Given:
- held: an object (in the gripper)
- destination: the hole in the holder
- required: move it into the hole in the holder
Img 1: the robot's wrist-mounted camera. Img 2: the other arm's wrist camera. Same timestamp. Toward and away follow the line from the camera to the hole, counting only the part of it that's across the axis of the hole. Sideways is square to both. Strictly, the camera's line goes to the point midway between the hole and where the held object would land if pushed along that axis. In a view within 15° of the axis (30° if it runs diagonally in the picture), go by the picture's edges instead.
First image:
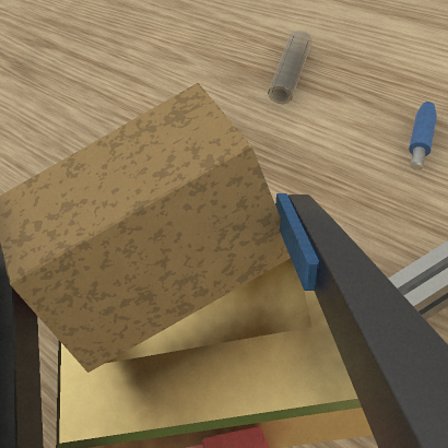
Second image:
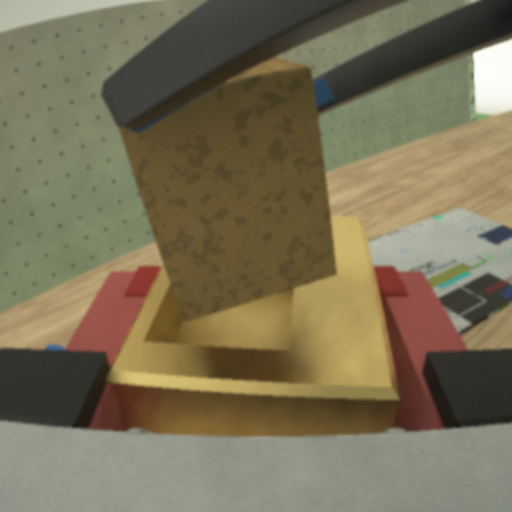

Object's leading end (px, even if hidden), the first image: x=171, y=275
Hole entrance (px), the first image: x=192, y=295
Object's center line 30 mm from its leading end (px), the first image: x=122, y=196
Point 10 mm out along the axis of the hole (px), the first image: x=182, y=277
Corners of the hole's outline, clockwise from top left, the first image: x=91, y=268, x=290, y=226, x=312, y=327, x=92, y=365
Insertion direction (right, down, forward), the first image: [0.31, 0.56, 0.77]
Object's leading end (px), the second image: x=229, y=231
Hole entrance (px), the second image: x=234, y=271
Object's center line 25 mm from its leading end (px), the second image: x=203, y=124
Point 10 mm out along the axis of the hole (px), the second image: x=233, y=233
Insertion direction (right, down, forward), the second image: [0.00, 0.84, 0.55]
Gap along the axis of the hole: 11.8 mm
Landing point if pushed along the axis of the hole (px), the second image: x=231, y=276
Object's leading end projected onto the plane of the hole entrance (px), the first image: x=183, y=295

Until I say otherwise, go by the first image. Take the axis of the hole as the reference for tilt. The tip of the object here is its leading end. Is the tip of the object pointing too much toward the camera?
Yes

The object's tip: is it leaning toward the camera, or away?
toward

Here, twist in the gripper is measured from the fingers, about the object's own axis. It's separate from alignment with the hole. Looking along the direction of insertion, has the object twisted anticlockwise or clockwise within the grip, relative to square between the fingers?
anticlockwise

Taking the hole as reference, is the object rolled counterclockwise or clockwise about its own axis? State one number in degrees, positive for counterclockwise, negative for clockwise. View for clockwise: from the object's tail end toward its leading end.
20.5

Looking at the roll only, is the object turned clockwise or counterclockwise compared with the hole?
Counterclockwise

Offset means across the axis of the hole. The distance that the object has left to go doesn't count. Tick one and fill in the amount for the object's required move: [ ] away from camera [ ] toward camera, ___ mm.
Toward camera, 1.2 mm

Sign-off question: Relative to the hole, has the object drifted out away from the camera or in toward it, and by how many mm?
Out away from the camera, 1.2 mm
